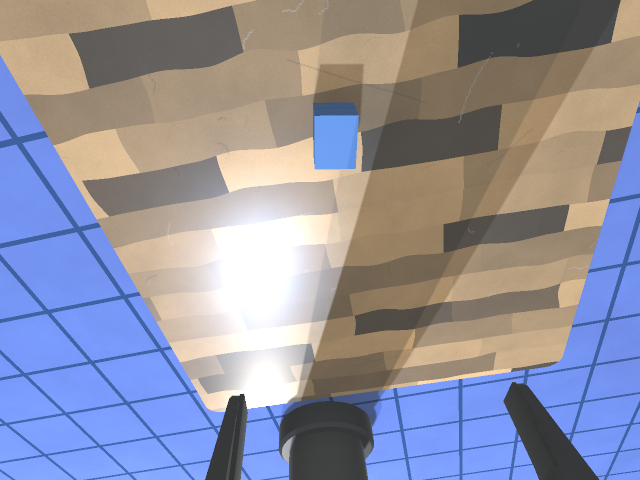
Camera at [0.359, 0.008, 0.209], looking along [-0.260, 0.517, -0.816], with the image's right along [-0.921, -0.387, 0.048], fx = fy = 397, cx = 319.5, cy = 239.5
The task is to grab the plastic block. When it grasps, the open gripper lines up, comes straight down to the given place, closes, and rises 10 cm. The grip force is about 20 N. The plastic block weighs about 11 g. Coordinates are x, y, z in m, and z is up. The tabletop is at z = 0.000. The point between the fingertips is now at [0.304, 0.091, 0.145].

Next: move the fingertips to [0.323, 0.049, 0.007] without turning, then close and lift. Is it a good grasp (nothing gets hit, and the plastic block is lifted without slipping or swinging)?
No.
